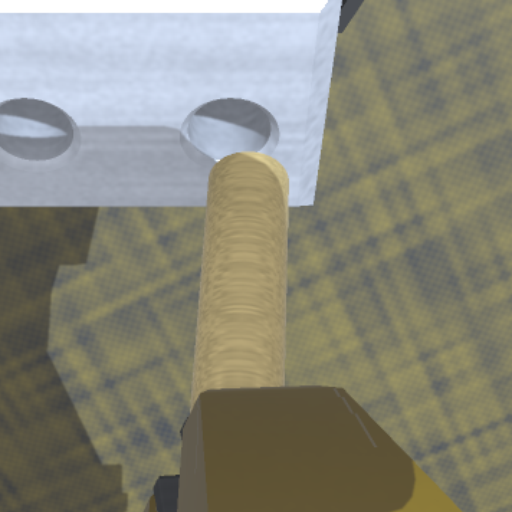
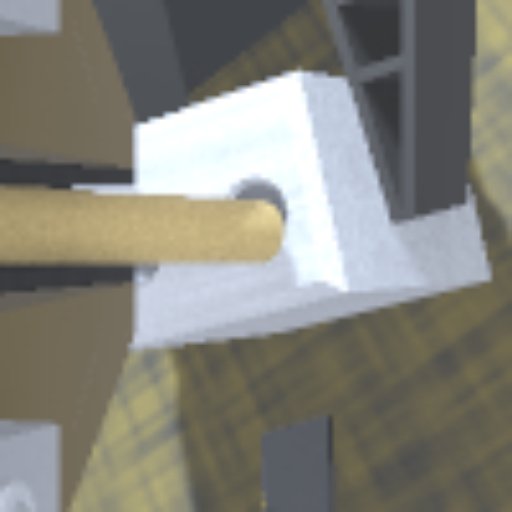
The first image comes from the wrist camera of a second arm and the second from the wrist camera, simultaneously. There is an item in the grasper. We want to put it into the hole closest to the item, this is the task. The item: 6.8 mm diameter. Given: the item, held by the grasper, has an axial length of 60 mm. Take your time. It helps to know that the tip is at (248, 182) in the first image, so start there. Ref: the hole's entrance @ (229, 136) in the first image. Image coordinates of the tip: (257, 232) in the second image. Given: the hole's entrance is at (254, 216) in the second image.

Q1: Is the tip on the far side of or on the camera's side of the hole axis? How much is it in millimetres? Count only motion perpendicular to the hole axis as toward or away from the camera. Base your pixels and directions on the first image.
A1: far side, 2.2 mm

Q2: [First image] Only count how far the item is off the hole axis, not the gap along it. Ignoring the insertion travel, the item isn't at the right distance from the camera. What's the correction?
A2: Bring it closer to the camera.

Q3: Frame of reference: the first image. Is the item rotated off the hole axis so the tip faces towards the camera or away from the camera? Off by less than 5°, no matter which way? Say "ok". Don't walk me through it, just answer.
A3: ok

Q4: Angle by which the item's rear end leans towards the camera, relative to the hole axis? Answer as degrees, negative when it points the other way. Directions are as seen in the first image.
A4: 2

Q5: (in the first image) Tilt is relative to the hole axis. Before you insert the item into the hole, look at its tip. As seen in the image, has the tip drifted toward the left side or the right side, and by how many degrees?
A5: The right side, 3 degrees

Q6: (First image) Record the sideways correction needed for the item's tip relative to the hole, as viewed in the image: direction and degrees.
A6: Left, 3°

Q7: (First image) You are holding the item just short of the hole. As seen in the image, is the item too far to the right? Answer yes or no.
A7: Yes
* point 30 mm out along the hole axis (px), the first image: (235, 451)
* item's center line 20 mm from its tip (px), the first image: (238, 377)
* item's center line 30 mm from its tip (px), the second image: (72, 226)
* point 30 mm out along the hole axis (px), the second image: (91, 215)
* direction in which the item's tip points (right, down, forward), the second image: [0.63, 0.02, 0.77]
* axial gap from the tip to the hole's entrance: 3.1 mm
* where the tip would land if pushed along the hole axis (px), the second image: (271, 231)
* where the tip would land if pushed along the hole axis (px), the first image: (247, 155)

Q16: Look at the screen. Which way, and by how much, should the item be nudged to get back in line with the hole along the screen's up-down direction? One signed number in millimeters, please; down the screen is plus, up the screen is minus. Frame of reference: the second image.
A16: -1.7 mm

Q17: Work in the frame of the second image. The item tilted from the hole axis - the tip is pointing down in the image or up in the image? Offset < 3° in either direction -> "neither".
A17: neither
